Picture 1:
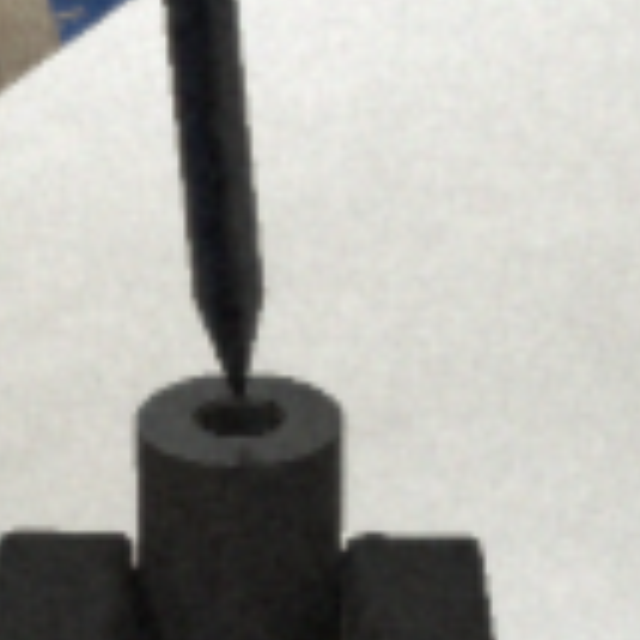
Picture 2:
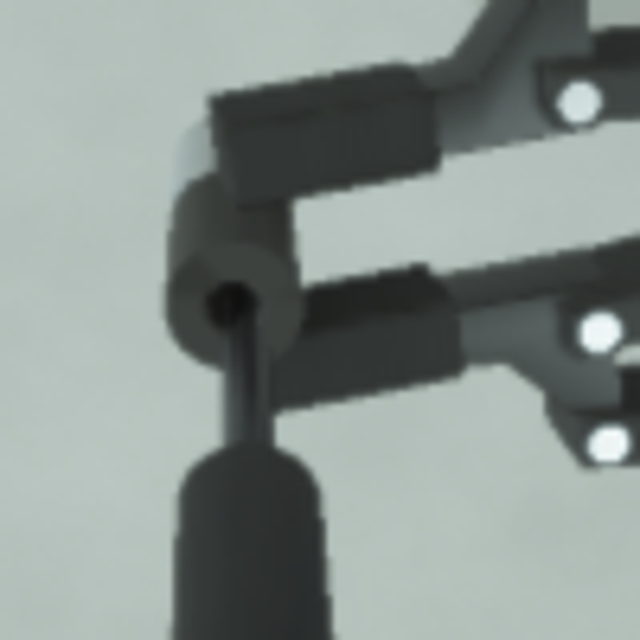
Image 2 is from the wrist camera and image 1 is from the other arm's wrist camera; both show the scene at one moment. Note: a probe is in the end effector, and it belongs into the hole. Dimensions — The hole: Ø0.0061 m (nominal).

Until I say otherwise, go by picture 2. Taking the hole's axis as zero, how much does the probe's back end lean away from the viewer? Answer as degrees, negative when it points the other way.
5
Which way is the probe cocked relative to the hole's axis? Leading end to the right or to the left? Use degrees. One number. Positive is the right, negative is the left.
0
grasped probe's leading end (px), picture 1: (238, 396)
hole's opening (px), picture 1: (239, 416)
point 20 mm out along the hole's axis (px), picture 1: (239, 162)
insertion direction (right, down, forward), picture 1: [-0.01, 0.97, 0.24]
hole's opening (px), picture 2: (233, 308)
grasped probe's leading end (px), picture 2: (245, 314)
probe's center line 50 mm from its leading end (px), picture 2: (251, 577)
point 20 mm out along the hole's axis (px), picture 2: (235, 382)
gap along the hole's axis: 2.2 mm
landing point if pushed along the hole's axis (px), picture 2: (244, 306)
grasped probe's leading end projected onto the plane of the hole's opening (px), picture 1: (238, 423)
